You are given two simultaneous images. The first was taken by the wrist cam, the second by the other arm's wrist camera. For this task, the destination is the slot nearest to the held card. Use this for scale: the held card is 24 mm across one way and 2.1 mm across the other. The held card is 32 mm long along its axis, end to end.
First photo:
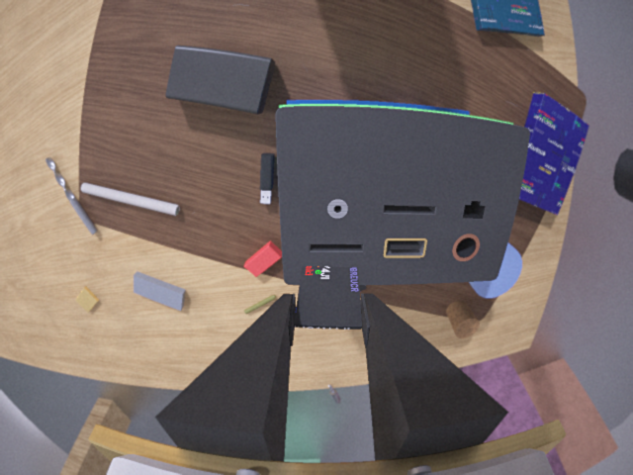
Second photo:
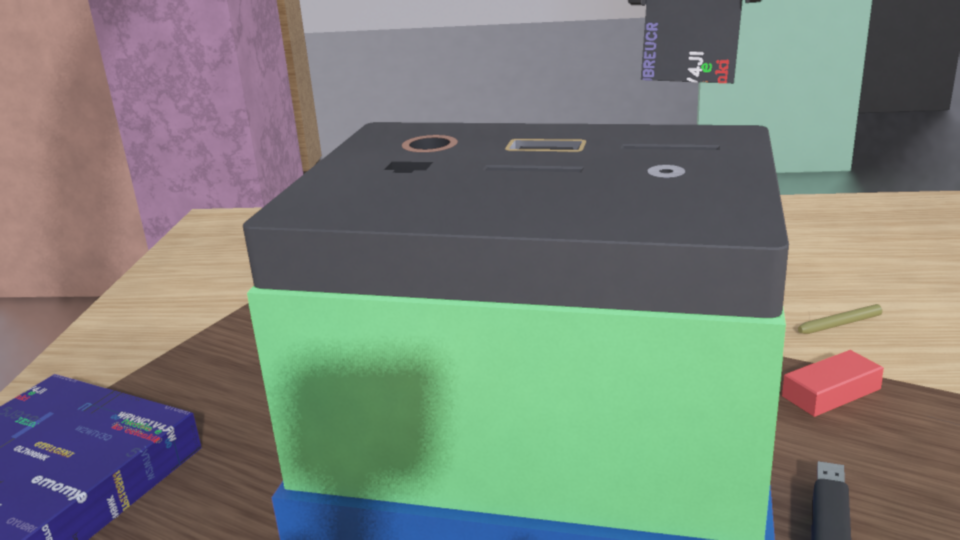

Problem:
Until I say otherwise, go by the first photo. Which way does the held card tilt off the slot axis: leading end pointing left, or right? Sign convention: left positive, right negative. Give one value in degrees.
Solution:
-3
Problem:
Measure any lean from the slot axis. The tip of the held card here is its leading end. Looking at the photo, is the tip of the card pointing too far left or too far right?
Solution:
It's pointing too far right.
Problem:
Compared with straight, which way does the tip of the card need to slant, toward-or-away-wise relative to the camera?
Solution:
Away from the camera
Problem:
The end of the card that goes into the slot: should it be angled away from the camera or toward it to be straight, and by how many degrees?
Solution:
Away from the camera, 9°
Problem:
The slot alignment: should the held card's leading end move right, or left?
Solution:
Right
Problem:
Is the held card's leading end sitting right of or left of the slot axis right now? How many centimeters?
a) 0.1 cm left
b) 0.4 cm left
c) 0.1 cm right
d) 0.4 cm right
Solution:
b
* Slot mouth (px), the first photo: [336, 248]
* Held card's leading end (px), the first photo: [329, 268]
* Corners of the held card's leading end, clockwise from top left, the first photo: [301, 265], [357, 267], [357, 270], [302, 269]
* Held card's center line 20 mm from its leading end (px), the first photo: [328, 302]
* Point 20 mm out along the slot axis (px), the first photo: [338, 270]
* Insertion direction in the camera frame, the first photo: [0.01, -0.44, 0.90]
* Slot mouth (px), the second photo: [669, 146]
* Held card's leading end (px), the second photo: [686, 81]
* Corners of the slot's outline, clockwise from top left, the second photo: [623, 144], [717, 145], [718, 149], [622, 148]
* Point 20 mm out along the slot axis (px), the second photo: [672, 73]
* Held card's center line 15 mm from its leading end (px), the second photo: [692, 22]
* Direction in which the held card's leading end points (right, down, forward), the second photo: [-0.02, 0.96, 0.29]
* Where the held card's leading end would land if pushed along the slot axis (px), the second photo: [684, 146]
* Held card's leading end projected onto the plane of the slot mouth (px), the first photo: [328, 248]
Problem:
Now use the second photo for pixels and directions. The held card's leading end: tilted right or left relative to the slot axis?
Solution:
Left
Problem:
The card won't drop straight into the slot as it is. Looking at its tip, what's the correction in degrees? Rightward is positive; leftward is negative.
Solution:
+3°
